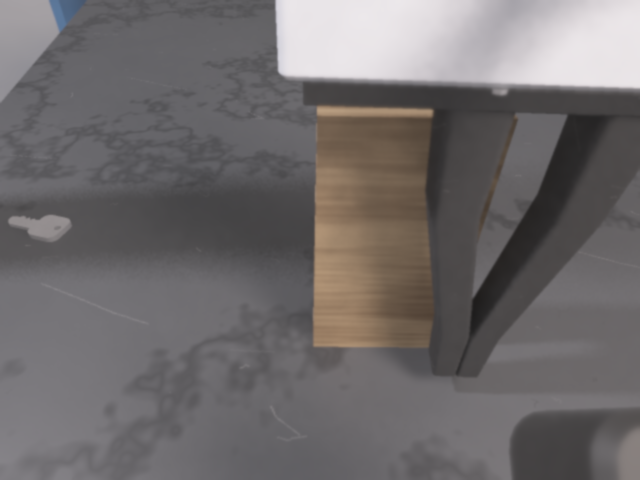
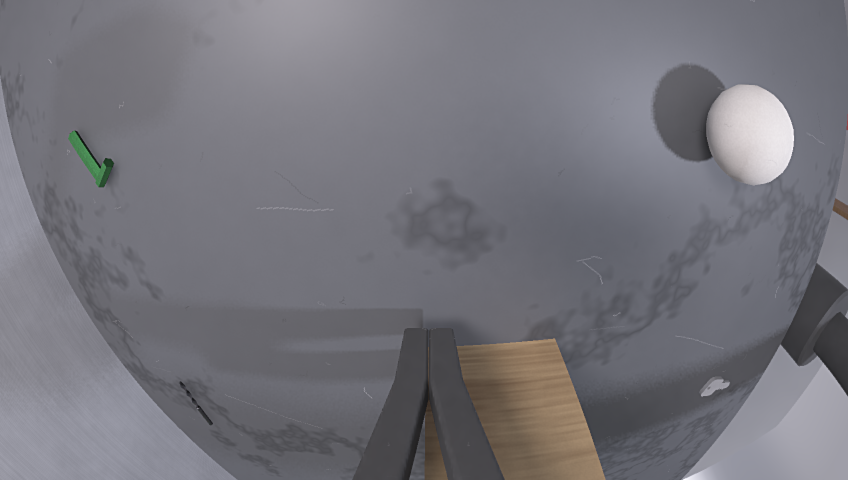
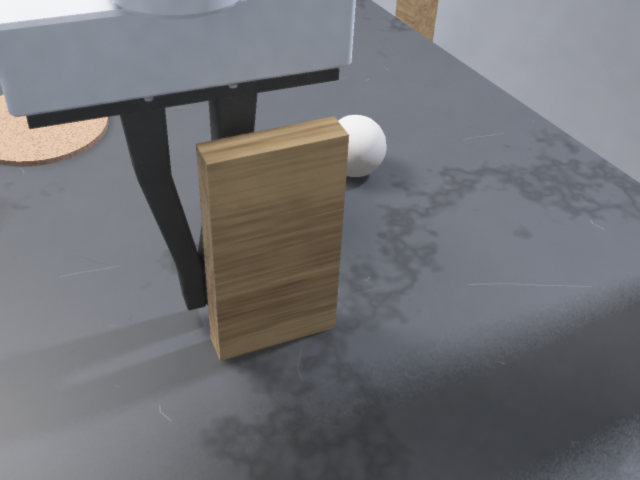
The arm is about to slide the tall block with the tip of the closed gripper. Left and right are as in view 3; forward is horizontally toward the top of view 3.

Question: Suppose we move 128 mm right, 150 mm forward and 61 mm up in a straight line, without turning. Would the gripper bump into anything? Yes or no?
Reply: No
